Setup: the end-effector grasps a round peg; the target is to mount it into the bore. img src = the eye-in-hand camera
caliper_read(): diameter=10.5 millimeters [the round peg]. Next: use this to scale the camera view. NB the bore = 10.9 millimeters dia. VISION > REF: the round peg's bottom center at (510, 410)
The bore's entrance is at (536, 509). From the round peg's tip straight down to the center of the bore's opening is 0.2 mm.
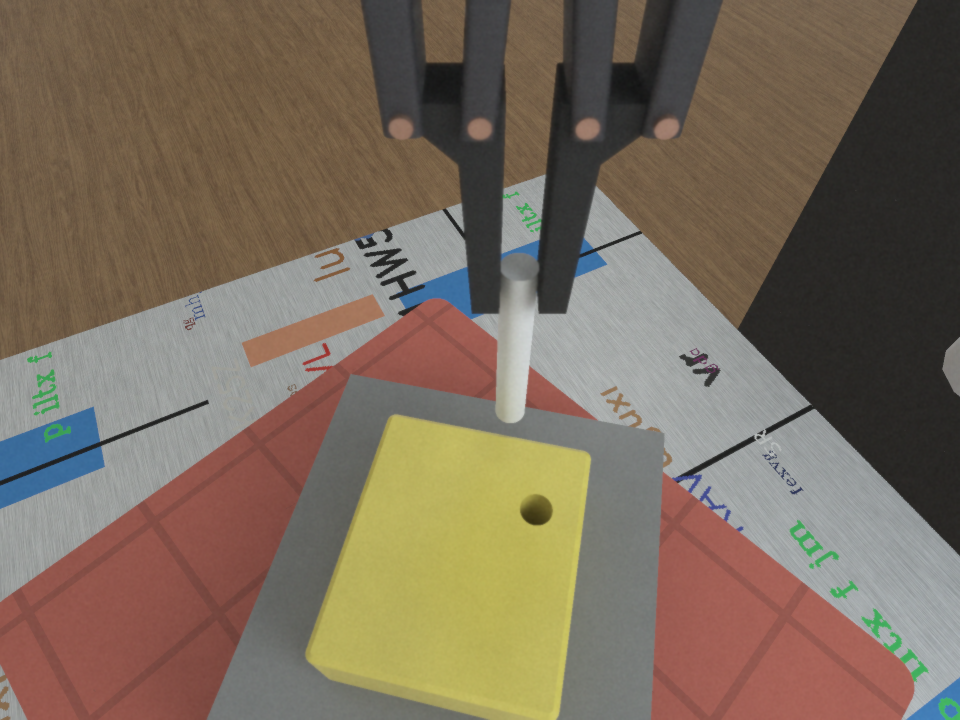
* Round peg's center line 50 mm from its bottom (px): (515, 323)
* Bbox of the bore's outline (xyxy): [519, 494, 552, 525]
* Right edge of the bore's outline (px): (552, 512)
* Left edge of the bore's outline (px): (519, 507)
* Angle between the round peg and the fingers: 0 degrees
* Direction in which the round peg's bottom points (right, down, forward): [0.00, 0.59, 0.81]
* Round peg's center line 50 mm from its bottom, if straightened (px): (517, 323)
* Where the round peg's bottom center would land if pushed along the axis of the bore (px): (510, 410)
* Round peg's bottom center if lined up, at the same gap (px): (536, 509)

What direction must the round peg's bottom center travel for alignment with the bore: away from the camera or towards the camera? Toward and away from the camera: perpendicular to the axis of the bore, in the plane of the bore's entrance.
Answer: Towards

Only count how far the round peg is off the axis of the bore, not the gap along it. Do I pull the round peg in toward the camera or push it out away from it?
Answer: Pull it in toward the camera, 36 mm.

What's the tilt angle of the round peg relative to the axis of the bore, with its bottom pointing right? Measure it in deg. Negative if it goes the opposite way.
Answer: +1

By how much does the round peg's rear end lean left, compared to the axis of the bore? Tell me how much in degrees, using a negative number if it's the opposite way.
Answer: +1
